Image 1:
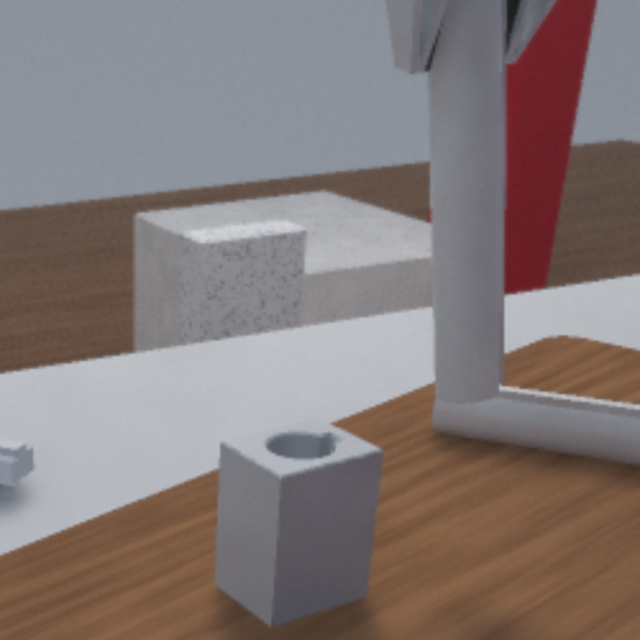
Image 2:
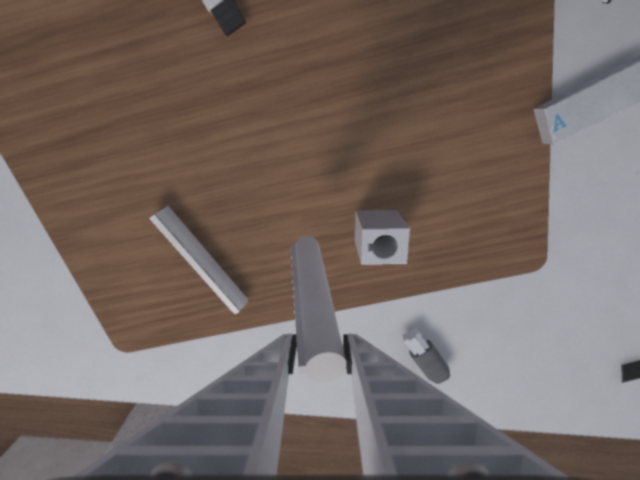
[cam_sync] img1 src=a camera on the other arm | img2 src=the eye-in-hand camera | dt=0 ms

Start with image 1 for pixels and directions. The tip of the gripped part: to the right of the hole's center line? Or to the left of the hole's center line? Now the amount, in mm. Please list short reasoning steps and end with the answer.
Tip at [466, 393], hole at [300, 445]
Gap along the axis ≈ 3.4 mm
Pushed straight in, it lands at [464, 408]
Its miss has a component of 158.6 px to the right
Scale that way ≈ 5.0 px/mm
Offset = 158.6 / 5.0 = 31.7 mm
So: right, 31.7 mm
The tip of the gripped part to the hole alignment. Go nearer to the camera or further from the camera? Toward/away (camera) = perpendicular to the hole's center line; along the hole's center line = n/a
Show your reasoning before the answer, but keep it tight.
Image 1: tip at [466, 393], hole at [300, 445]
Image 2: tip at [306, 247], hole at [385, 246]
Let g be the gap along the axis, d the offset away from image 1's camera, and s the offset to the right in image 1
s ≈ 31.7 mm
In image 1 it looks 12.4 mm out along the axis: 0.92 g + 0.38 d - 0.03 s = 12.4
In image 2 it looks -36.2 mm across the axis (right is positive): -0.94 d - 0.35 s = -36.2
Solving: g = 3.5 mm, d = 26.7 mm
So: nearer
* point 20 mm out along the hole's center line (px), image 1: [308, 348]
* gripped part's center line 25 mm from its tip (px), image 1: [465, 274]
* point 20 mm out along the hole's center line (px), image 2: [393, 263]
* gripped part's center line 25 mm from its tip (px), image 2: [311, 273]
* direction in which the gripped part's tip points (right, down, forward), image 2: [-0.11, -0.45, 0.89]
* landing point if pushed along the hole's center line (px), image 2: [307, 244]
